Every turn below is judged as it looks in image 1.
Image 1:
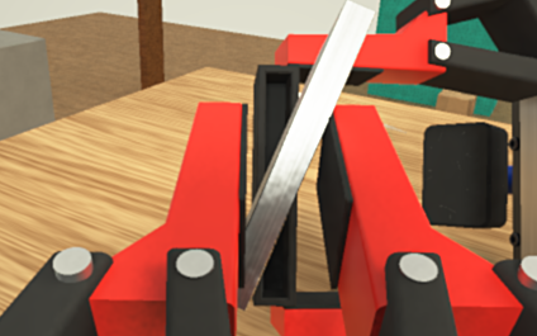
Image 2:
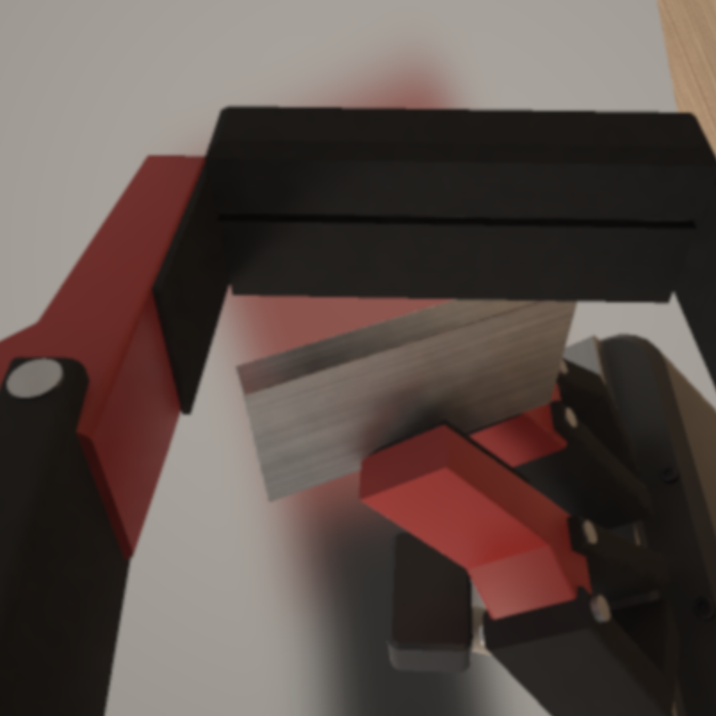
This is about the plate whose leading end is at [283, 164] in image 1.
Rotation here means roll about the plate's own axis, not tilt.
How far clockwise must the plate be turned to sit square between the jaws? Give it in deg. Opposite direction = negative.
-23
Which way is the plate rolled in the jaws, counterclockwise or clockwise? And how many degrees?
Clockwise, 23°
